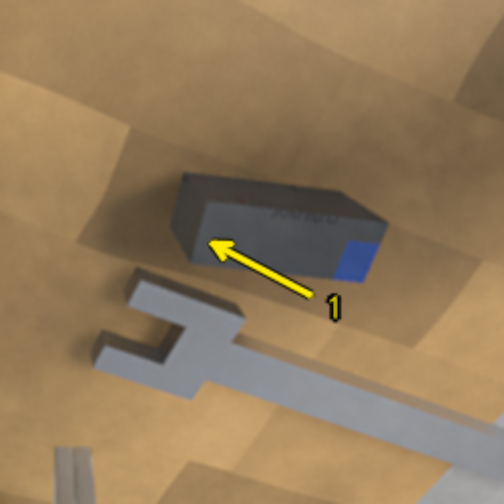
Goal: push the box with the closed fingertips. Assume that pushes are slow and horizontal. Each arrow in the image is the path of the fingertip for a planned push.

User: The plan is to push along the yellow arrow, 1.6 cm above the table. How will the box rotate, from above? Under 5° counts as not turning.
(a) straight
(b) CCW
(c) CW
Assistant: c
